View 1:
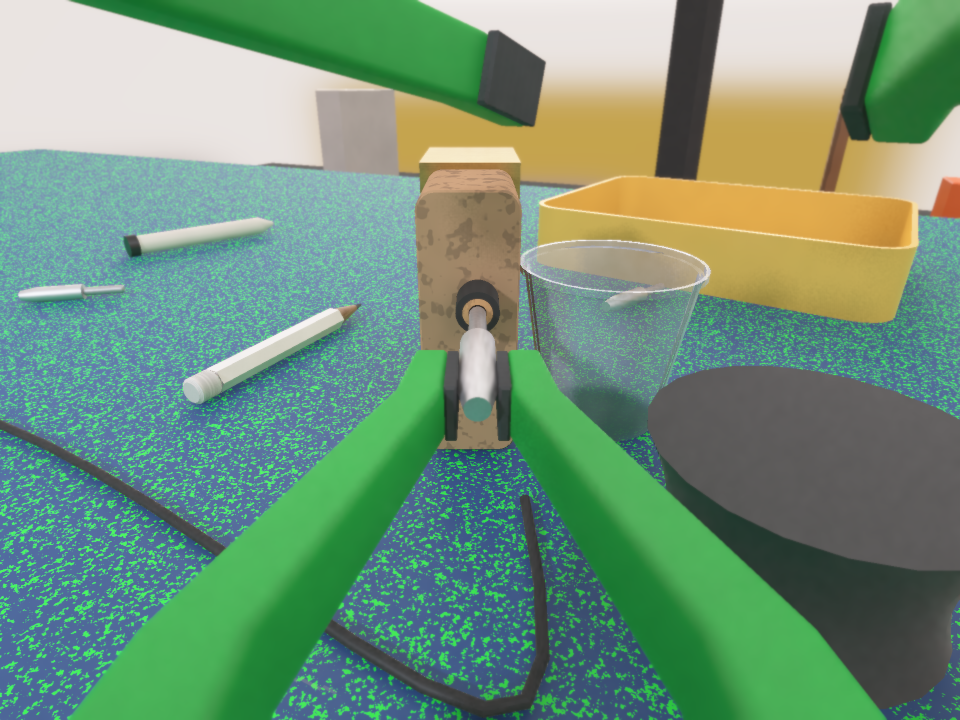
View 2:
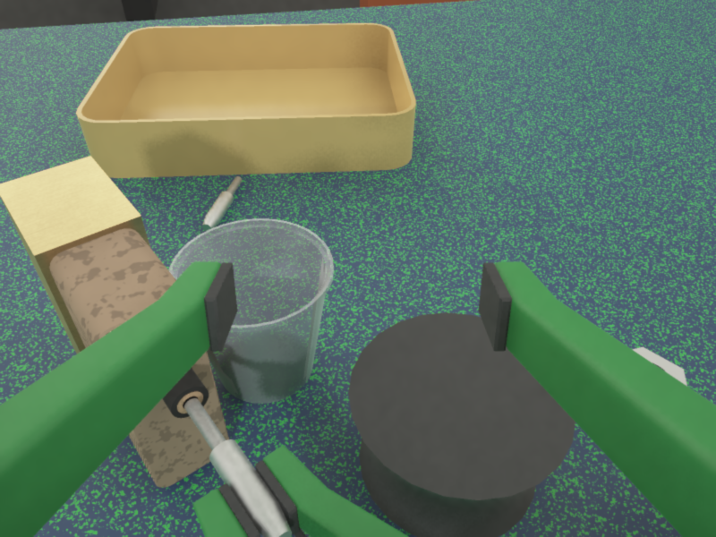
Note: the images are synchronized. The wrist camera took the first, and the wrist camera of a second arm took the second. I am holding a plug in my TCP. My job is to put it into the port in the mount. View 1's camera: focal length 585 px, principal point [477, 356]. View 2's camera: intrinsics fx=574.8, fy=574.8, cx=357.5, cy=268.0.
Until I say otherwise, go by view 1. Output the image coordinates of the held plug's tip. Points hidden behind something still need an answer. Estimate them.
[477, 313]

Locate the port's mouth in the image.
[477, 313]

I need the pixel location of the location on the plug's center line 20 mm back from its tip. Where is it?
[477, 348]

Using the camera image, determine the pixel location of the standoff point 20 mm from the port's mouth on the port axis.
[477, 347]

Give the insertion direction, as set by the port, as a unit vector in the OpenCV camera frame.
[0.00, -0.43, 0.90]

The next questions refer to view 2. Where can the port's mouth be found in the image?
[190, 402]

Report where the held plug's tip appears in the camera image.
[190, 402]

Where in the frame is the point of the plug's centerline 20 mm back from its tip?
[227, 456]

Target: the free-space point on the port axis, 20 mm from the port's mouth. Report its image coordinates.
[226, 456]

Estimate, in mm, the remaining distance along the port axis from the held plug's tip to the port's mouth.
0.2 mm

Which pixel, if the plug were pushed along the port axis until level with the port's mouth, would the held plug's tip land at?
[190, 402]

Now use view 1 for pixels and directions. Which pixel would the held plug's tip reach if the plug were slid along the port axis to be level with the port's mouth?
[477, 313]

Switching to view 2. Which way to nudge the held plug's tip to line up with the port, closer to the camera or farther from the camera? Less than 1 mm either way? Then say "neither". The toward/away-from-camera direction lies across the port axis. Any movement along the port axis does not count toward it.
neither
